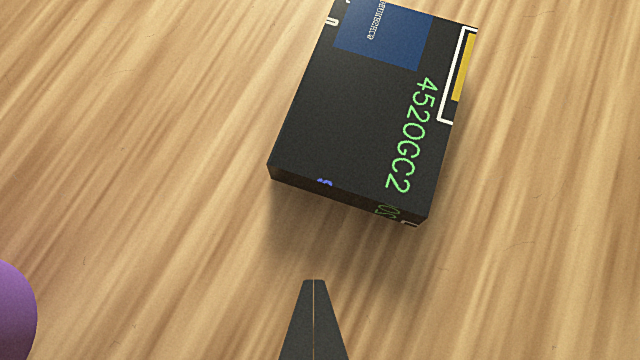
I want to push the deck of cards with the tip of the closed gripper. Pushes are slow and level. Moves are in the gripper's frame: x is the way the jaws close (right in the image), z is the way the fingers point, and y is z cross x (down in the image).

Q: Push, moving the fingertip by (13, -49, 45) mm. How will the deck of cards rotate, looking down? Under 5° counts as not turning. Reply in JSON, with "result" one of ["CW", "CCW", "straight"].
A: {"result": "CW"}

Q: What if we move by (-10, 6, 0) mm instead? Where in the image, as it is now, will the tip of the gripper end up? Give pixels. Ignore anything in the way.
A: (286, 294)
